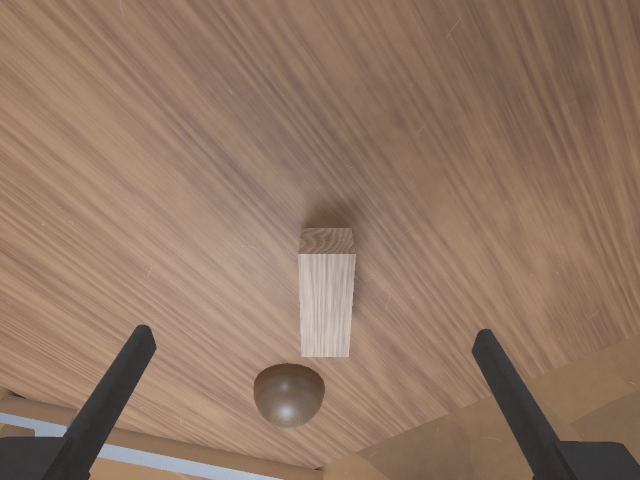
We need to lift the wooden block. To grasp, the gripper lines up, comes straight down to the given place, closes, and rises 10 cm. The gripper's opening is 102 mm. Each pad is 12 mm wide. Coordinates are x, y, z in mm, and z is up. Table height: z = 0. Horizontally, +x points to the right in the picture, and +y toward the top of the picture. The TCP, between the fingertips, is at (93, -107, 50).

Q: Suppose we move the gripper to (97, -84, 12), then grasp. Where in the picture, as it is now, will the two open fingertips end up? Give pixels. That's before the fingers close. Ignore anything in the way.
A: (194, 219) and (458, 224)

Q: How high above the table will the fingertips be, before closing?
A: 12 mm

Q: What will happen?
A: The fingers miss it, and close on air.

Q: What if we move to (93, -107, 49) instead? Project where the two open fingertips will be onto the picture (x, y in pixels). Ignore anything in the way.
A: (155, 336) and (473, 340)

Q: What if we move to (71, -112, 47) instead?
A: (96, 340) and (402, 344)
